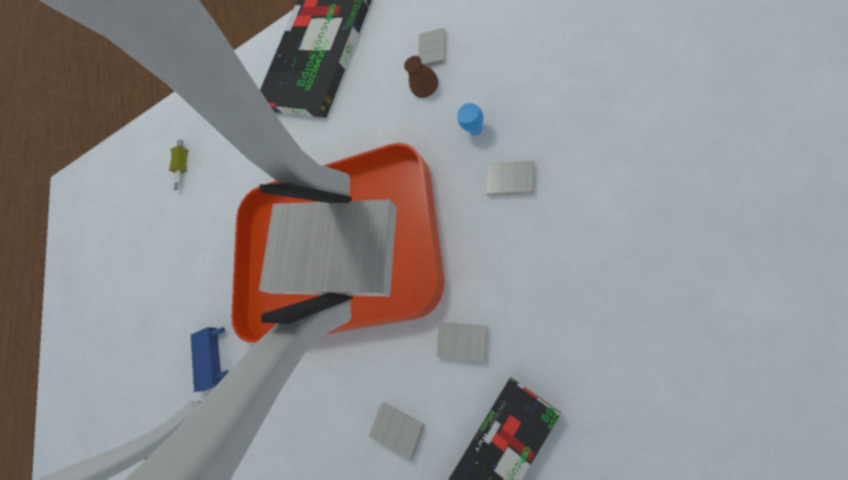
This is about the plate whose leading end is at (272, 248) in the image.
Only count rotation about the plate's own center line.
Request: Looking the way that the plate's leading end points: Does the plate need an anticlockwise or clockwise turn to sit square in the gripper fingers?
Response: Anticlockwise

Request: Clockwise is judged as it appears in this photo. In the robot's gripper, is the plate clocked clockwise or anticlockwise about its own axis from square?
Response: Clockwise

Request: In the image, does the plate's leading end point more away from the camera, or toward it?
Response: Away

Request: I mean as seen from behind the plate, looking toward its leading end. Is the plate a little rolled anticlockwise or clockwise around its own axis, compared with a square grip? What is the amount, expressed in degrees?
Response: 16° clockwise
